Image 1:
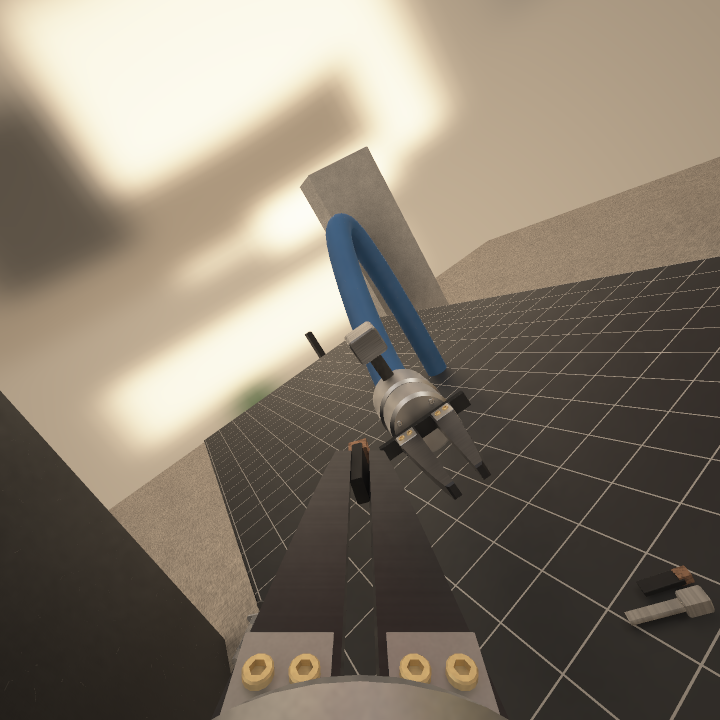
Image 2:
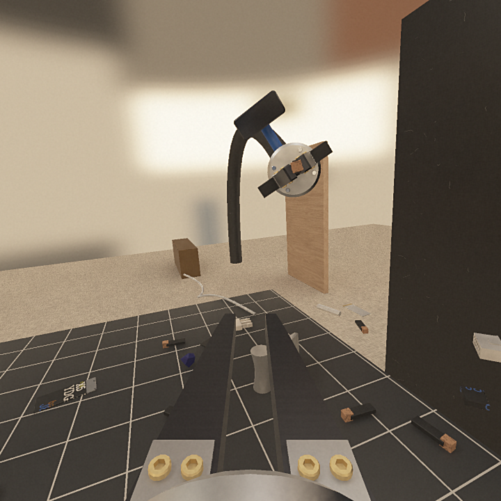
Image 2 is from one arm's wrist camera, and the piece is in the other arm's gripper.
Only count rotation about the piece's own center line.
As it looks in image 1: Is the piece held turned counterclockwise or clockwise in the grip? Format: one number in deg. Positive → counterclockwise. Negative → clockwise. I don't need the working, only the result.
17
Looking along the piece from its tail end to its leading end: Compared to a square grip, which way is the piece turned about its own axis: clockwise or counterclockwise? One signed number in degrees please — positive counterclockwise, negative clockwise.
17
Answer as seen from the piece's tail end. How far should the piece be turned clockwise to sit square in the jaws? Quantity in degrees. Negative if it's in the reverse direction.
17
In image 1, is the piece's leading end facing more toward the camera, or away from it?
Away
